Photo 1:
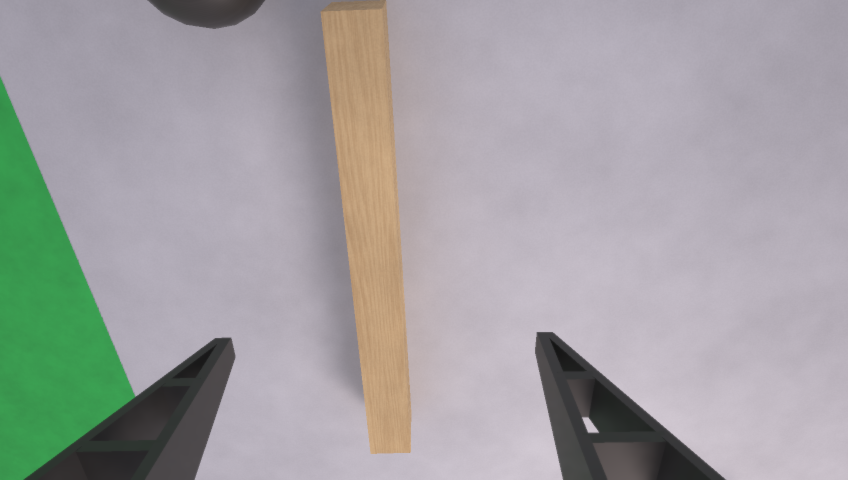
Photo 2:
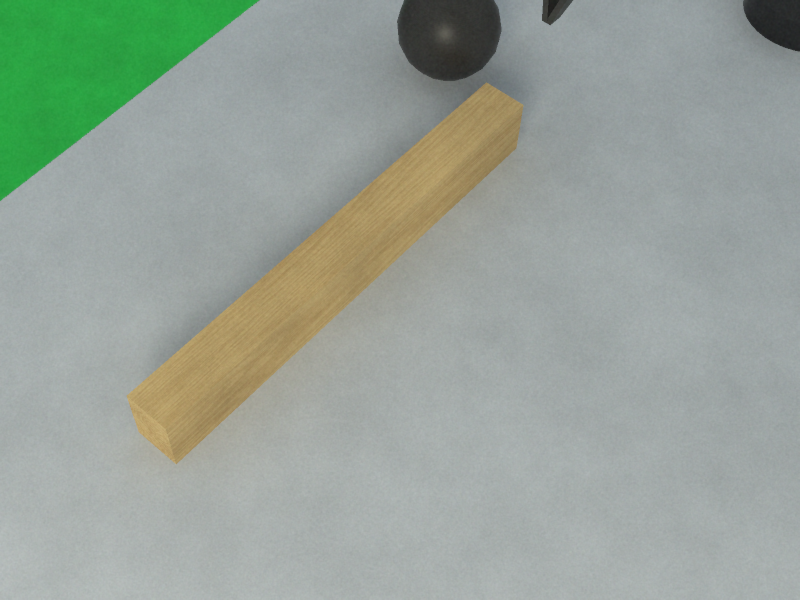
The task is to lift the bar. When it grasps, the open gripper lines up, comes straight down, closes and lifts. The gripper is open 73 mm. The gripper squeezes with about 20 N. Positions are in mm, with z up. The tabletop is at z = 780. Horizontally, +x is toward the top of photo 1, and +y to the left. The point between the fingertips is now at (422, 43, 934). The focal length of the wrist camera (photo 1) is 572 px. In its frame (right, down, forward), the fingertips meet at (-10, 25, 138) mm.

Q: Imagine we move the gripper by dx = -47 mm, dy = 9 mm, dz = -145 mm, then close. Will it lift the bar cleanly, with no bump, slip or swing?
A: Yes.

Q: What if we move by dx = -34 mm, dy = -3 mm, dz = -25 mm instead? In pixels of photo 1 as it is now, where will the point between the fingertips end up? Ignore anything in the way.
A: (402, 381)
